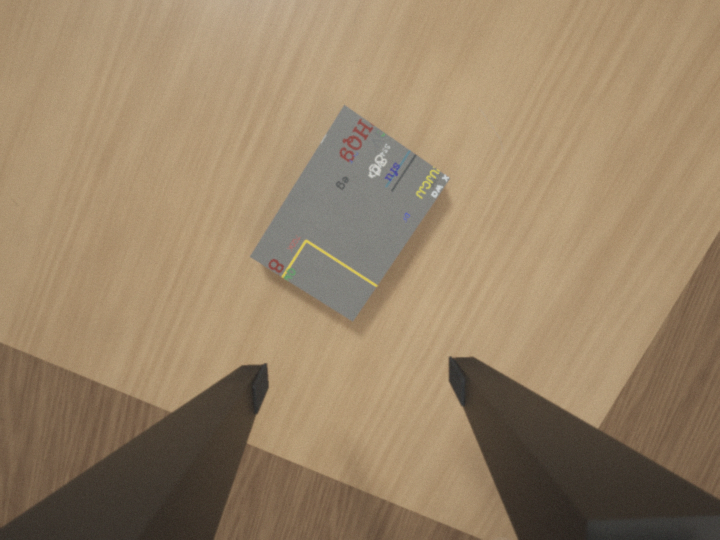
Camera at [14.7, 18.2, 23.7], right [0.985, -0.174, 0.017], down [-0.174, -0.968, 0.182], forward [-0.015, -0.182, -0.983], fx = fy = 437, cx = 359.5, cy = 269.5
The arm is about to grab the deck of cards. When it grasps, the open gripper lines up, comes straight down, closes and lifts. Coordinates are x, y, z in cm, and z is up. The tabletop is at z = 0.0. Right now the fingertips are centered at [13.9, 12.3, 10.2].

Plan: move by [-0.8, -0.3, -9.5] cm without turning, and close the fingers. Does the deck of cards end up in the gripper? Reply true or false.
false
